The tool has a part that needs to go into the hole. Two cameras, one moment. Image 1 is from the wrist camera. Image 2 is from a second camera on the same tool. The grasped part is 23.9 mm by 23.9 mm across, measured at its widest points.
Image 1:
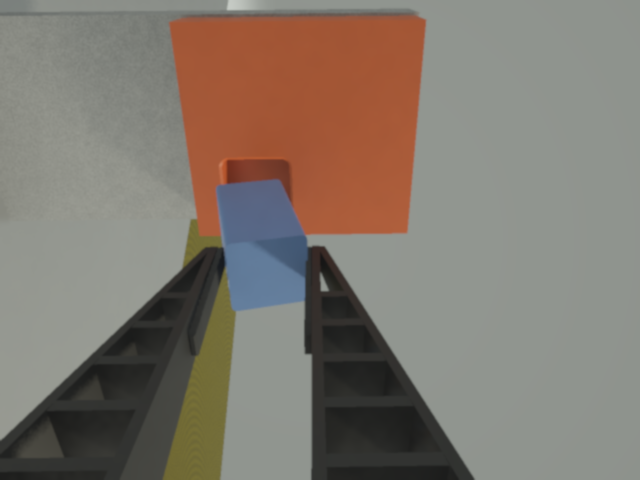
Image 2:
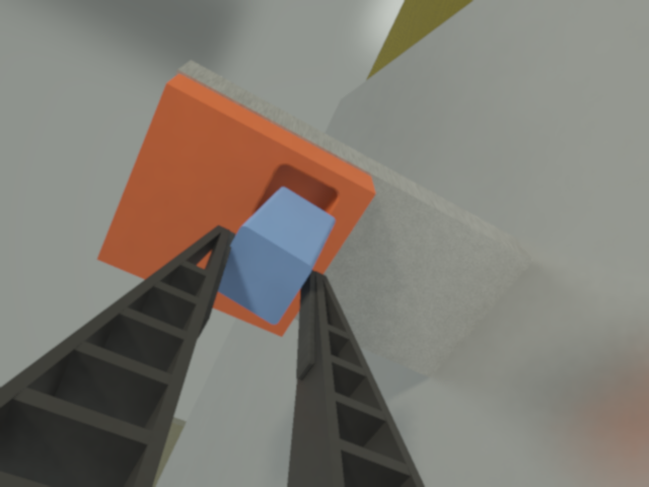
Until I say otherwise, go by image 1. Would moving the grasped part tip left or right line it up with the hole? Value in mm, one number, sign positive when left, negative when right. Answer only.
0
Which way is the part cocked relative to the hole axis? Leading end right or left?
Left
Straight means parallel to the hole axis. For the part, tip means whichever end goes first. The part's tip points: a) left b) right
a
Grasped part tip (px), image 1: (250, 211)
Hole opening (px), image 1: (257, 191)
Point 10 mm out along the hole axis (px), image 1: (254, 201)
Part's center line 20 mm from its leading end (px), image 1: (258, 236)
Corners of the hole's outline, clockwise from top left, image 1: (220, 160), (289, 159), (291, 220), (227, 221)
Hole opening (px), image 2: (295, 205)
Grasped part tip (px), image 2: (294, 228)
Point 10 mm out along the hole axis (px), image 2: (294, 216)
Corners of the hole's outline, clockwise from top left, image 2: (280, 162), (340, 193), (308, 244), (251, 217)
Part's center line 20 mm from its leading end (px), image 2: (280, 247)
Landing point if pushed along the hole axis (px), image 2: (296, 206)
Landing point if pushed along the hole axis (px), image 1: (256, 191)
